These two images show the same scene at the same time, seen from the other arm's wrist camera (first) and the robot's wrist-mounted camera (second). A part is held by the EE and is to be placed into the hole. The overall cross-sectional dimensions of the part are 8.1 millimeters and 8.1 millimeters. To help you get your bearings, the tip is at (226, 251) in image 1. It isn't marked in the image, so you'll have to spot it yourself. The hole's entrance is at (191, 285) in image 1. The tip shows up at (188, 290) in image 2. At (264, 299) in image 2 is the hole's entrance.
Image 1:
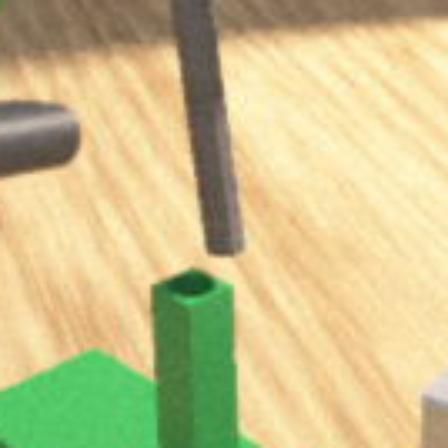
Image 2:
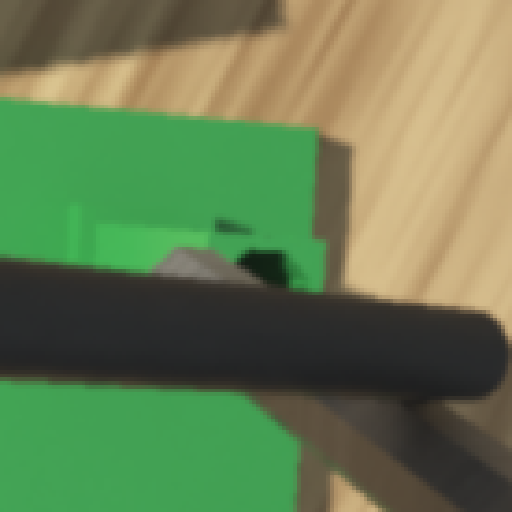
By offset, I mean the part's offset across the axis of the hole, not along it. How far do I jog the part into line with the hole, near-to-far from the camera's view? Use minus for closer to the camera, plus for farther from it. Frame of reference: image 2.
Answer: +9.1 mm
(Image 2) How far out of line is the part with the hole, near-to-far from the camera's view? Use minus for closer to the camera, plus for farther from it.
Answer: -9.1 mm
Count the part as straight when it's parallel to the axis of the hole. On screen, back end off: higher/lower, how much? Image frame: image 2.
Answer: Lower, 9°
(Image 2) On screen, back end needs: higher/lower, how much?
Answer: Higher, 9°
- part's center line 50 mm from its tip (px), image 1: (192, 11)
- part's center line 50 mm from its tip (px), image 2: (375, 430)
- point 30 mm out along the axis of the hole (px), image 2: (379, 317)
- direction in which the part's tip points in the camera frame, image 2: [-0.38, -0.34, 0.86]
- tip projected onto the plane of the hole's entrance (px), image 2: (174, 287)
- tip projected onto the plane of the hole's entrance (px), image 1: (226, 271)
